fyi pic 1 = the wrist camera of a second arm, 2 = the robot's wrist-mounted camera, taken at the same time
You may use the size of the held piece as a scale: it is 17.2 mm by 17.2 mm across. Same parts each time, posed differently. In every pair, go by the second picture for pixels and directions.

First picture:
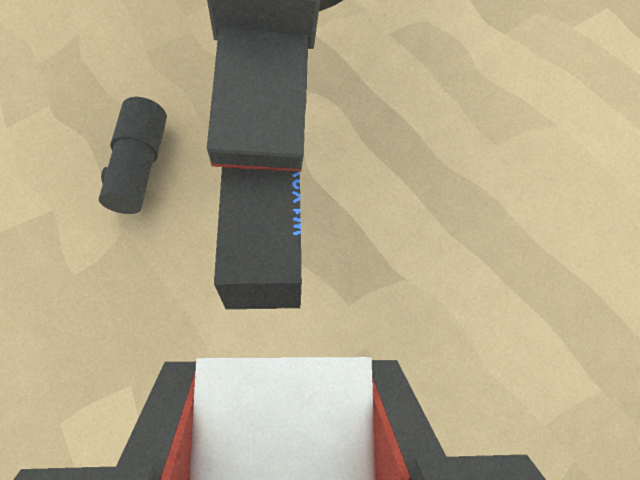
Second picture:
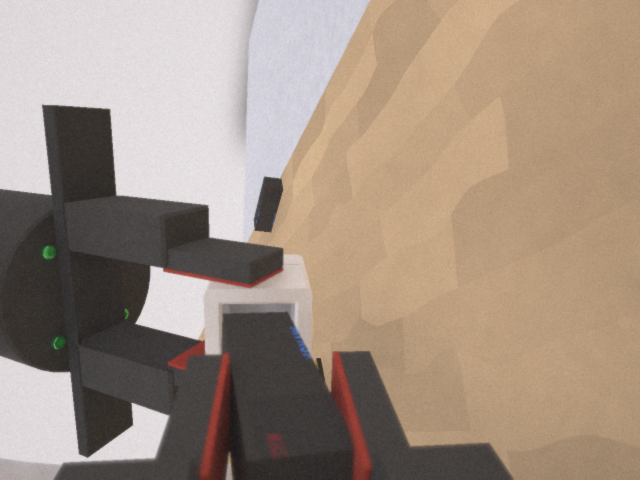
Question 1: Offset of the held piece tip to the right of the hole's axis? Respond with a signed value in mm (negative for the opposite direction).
-1
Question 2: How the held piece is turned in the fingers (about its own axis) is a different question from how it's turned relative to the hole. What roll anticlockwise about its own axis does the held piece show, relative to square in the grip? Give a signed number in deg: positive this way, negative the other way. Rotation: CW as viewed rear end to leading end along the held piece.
-2.6
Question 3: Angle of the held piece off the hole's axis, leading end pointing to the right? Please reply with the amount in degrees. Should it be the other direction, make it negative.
-9.0
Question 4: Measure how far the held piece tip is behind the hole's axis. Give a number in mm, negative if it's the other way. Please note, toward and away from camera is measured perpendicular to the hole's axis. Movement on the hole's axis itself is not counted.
-5

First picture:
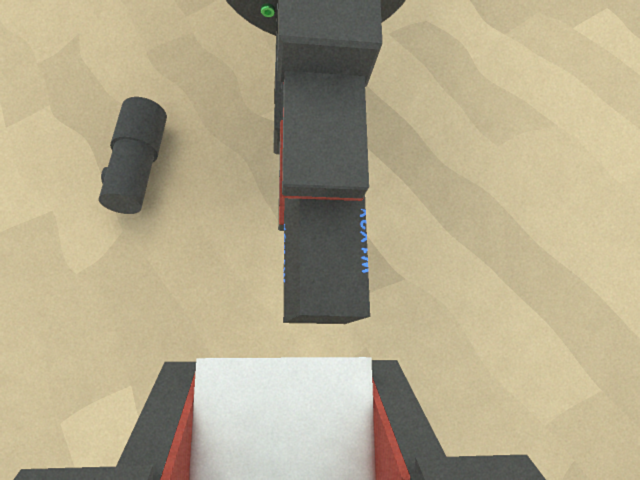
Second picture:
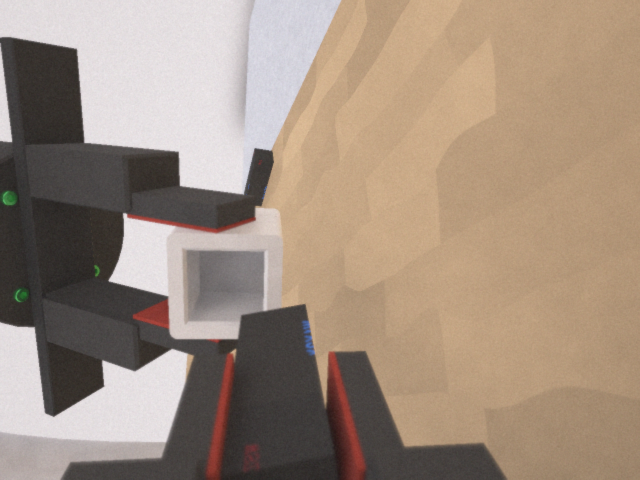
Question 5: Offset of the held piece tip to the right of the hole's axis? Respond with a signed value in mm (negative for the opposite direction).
+16
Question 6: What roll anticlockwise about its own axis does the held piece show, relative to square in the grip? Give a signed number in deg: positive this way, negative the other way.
+10.1
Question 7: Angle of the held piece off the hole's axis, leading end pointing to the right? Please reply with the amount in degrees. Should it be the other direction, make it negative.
0.0
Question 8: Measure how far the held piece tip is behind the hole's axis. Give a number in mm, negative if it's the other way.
+9

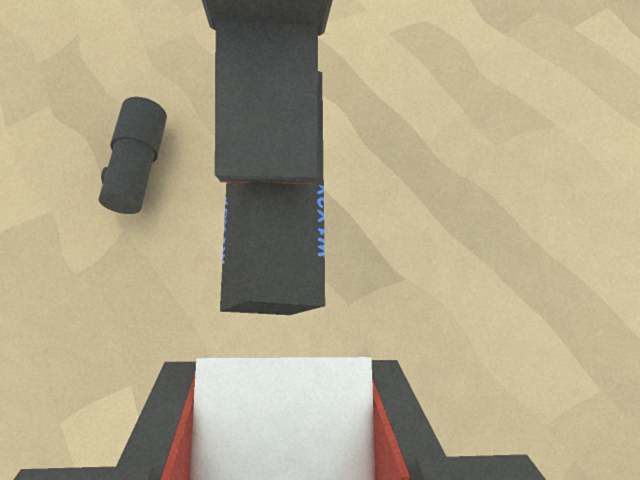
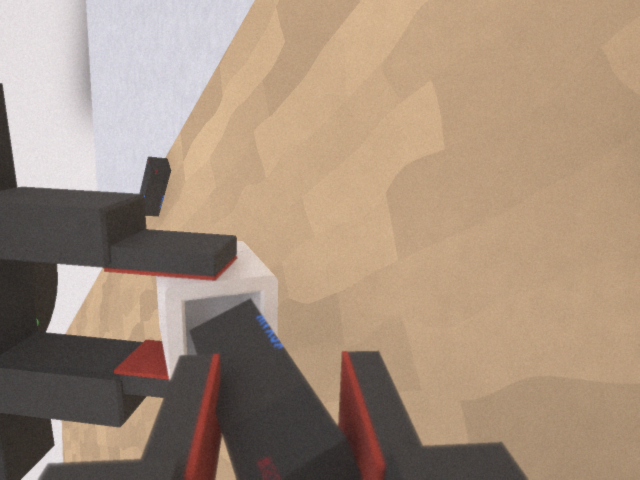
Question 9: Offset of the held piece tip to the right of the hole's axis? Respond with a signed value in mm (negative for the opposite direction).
+1
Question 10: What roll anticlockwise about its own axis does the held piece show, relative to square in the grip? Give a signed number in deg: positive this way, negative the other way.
+22.7
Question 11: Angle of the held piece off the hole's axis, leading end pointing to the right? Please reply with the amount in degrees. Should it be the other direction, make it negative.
0.0
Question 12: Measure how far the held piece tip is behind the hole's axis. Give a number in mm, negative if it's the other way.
-3

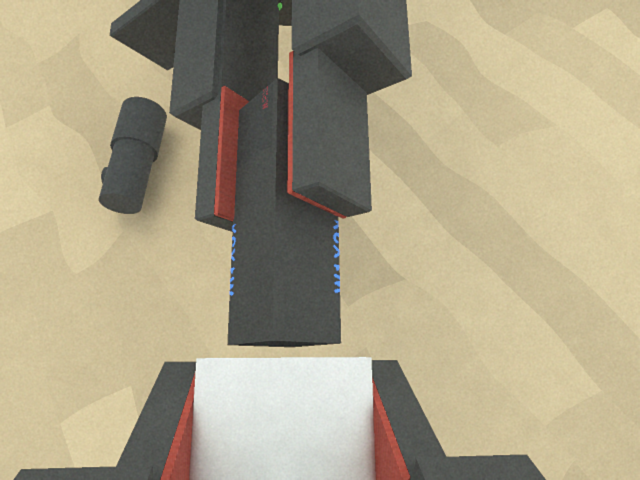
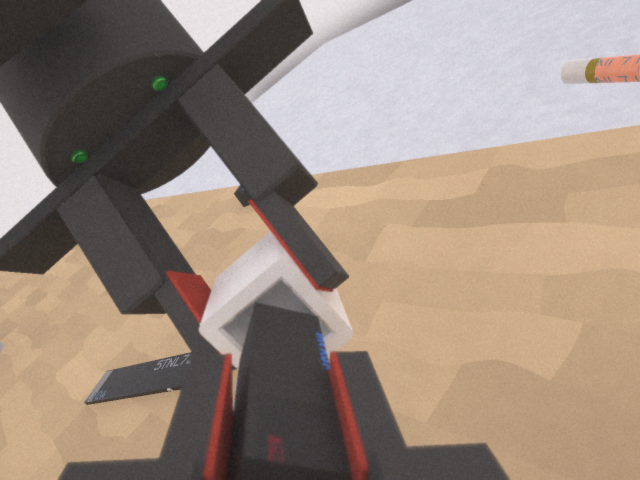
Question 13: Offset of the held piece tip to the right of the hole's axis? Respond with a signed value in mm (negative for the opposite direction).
0
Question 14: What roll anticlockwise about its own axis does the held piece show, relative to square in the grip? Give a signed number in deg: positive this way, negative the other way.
-14.4
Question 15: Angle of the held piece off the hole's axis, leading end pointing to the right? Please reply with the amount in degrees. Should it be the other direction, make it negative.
0.0
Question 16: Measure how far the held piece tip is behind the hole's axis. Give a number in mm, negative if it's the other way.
0

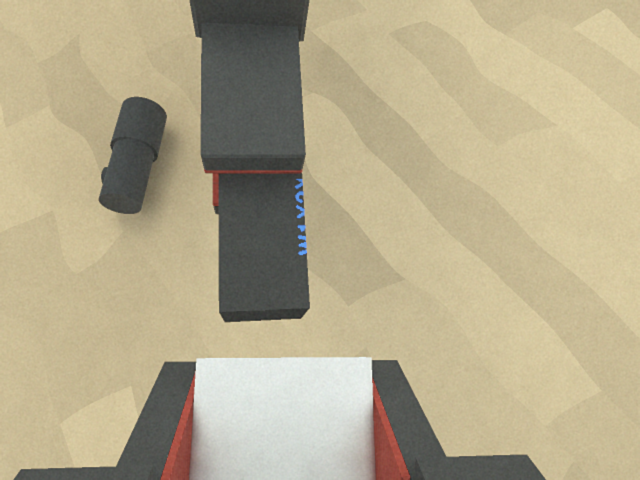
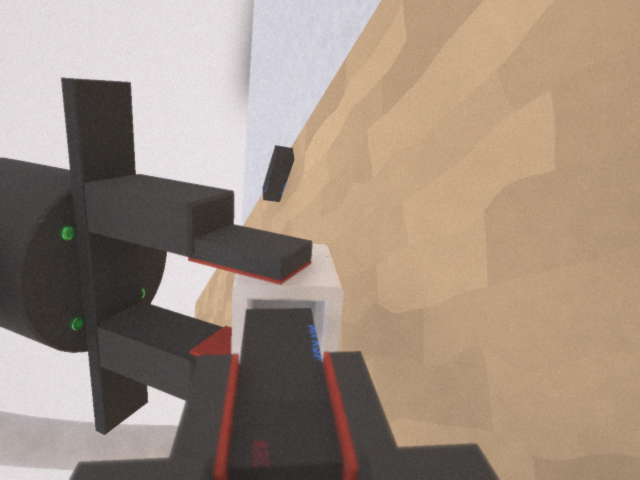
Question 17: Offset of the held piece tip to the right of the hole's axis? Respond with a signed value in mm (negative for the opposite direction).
-2
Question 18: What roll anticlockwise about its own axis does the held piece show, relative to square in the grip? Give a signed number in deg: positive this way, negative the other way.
0.0
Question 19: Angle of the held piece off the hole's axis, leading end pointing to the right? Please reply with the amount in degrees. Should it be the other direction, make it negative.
-0.4
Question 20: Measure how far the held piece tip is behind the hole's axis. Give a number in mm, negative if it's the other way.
-4
